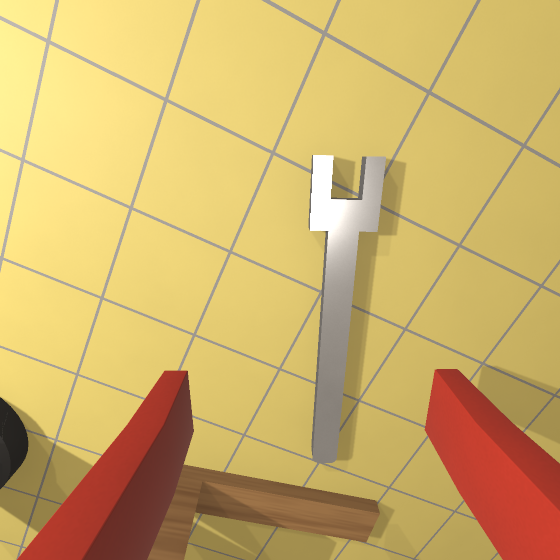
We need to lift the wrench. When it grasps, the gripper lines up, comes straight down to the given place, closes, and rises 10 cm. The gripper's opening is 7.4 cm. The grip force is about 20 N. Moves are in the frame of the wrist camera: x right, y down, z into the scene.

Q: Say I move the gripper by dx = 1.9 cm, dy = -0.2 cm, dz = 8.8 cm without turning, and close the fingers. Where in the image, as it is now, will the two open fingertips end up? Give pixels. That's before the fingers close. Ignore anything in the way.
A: (264, 342) and (395, 342)

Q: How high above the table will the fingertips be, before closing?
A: 1.9 cm

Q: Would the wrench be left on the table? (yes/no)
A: yes

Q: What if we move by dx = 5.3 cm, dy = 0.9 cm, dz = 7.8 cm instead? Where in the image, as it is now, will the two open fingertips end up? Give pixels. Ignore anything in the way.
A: (326, 367) and (464, 367)

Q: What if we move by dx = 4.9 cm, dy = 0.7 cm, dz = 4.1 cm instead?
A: (328, 384) and (500, 383)
